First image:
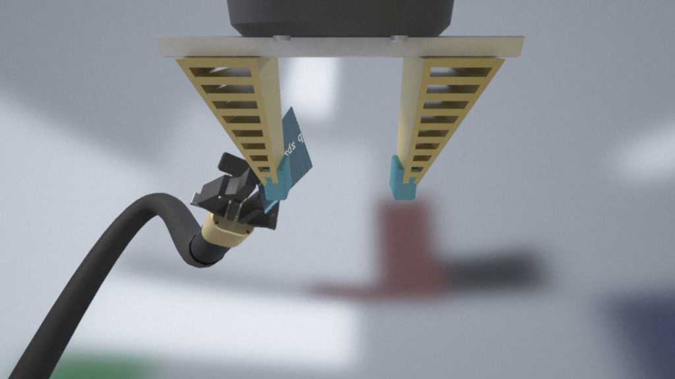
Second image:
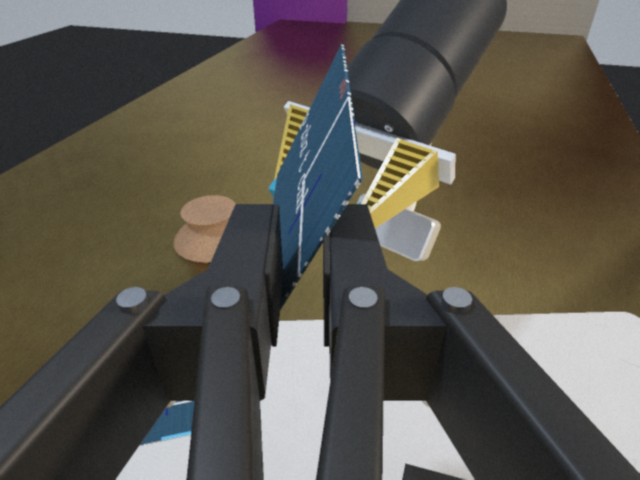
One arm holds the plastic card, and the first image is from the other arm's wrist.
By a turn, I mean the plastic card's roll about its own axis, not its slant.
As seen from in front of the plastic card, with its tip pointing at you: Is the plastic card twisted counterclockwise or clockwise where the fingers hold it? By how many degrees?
26° counterclockwise
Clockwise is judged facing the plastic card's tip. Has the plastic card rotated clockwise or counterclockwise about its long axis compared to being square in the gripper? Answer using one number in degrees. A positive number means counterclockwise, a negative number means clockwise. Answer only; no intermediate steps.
26
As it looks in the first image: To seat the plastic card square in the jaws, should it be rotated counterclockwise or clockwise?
clockwise
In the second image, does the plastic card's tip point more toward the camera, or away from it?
away
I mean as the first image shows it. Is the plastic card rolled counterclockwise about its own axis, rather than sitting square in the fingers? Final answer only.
yes
